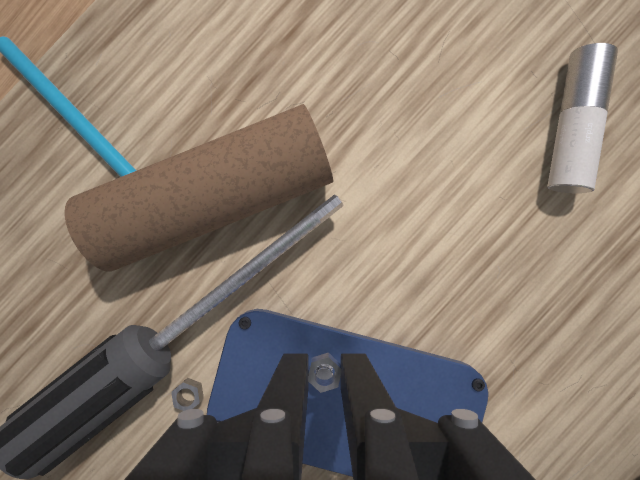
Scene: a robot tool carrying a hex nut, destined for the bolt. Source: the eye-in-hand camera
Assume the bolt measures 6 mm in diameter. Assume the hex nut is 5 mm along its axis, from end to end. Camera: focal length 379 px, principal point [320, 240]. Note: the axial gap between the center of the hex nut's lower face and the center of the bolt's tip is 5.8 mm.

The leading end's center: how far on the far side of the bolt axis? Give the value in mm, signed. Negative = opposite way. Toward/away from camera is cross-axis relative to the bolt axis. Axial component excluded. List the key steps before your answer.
Leading end at [324, 369], bolt at [324, 376]
Gap along the axis ≈ 5.8 mm
Pushed straight on, it lands at [324, 363]
Its miss has a component of 13.3 px closer to the camera
Scale that way ≈ 3.02 px/mm
Offset = 13.3 / 3.02 = 4.4 mm
Answer: -4.4
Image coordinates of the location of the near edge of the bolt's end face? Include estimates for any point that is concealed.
[323, 367]
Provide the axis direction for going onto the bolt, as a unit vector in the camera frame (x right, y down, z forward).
[0.00, 0.00, 1.00]
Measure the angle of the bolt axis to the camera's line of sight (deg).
20 degrees
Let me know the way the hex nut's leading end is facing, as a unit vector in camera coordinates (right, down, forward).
[0.00, 0.00, 1.00]
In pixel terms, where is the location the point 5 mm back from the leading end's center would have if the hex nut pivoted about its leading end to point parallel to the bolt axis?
[324, 374]
